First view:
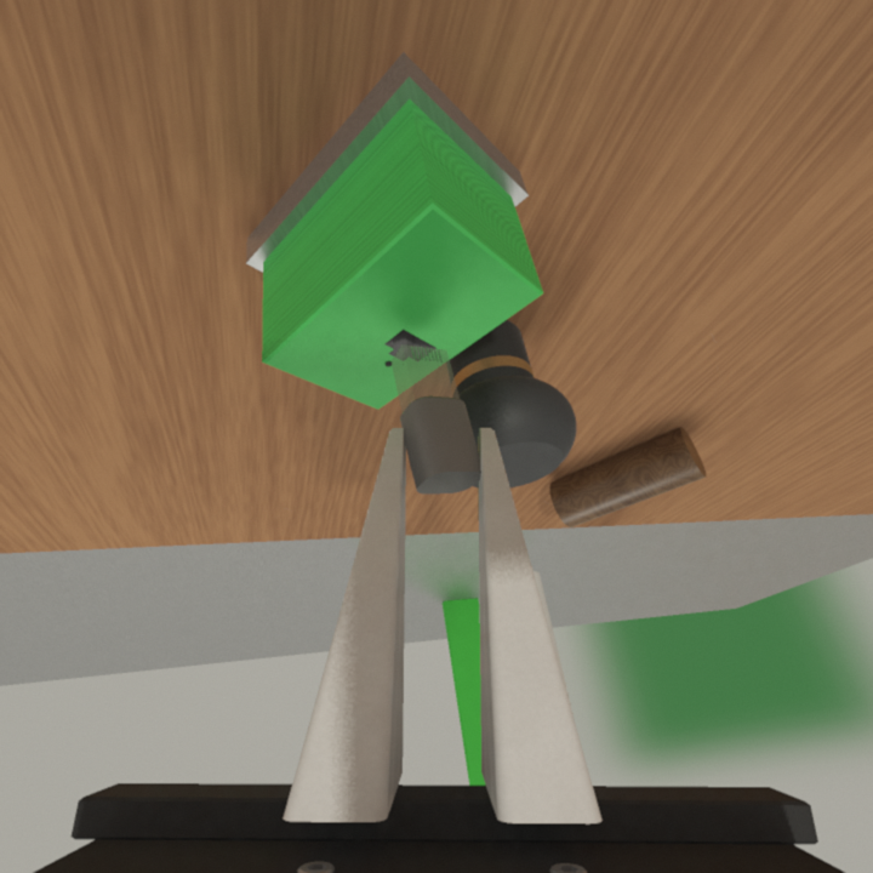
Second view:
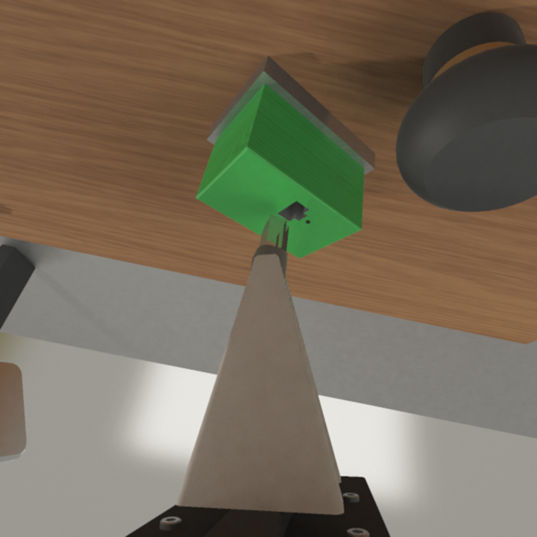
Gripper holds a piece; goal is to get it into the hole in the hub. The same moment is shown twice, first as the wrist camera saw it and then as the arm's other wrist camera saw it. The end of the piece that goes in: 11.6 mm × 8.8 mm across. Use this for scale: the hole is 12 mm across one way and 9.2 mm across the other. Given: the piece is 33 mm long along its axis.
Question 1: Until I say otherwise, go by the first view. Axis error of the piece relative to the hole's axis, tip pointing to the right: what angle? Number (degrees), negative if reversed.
-4
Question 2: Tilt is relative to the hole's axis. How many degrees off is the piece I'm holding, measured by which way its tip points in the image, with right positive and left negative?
-4°
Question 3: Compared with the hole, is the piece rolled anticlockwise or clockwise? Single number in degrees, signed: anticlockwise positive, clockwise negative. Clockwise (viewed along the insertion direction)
20
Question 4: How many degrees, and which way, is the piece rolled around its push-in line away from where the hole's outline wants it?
20° counterclockwise.
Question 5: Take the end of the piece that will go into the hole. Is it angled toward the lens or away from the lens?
Toward the lens
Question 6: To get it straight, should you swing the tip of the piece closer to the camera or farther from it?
farther
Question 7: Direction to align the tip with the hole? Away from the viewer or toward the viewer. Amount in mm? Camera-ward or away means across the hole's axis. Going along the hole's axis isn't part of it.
6 mm away
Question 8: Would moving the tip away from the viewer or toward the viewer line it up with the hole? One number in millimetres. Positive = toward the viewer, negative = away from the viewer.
-6
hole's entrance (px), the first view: [411, 346]
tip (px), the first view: [418, 355]
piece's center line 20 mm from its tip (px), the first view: [436, 429]
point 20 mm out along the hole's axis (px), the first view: [421, 412]
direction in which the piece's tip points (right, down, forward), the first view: [-0.21, -0.88, 0.43]
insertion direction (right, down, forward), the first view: [-0.15, -0.86, 0.49]
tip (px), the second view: [274, 225]
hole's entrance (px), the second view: [292, 211]
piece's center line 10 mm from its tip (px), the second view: [271, 245]
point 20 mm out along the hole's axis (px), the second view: [286, 252]
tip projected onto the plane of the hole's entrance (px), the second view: [277, 209]
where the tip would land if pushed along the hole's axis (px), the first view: [414, 328]
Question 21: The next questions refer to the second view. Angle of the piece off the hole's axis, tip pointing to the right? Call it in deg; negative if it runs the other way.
-3
